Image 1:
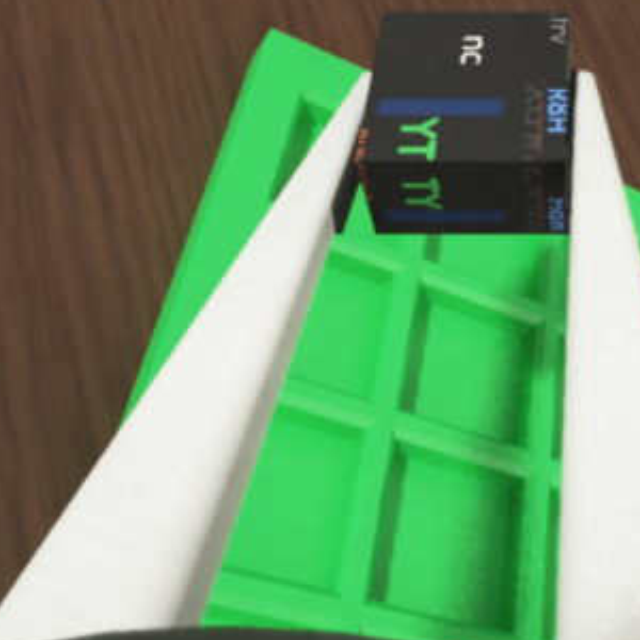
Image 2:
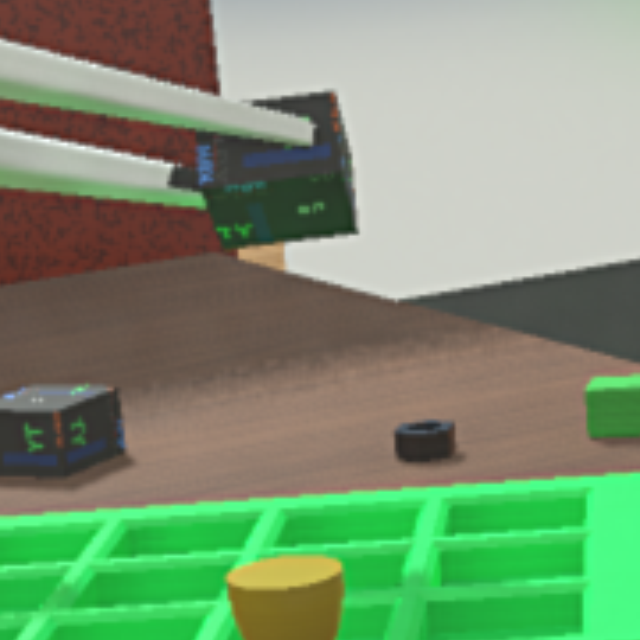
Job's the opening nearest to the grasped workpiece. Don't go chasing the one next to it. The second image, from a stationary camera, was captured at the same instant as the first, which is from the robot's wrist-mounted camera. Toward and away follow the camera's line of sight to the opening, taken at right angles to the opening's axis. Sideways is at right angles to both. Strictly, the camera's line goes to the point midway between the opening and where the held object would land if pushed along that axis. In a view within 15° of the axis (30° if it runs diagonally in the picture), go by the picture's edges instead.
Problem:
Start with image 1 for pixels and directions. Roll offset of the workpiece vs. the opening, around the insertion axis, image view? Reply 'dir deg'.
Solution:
ccw 2
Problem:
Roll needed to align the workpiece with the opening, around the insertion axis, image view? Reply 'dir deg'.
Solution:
cw 2
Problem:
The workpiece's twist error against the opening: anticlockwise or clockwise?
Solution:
The twist error is anticlockwise.
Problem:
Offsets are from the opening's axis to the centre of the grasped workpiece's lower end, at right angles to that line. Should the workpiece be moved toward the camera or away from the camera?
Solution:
away from the camera
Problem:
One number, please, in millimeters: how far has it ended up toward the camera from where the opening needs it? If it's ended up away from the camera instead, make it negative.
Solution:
+7.2 mm
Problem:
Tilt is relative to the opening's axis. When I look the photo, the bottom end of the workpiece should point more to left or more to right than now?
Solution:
left
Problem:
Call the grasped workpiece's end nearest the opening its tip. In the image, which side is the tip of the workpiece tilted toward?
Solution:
Right
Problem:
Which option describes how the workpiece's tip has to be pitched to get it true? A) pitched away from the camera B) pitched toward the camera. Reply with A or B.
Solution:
B
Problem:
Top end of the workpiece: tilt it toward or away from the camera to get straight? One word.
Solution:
away
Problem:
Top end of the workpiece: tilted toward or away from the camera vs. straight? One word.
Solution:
toward
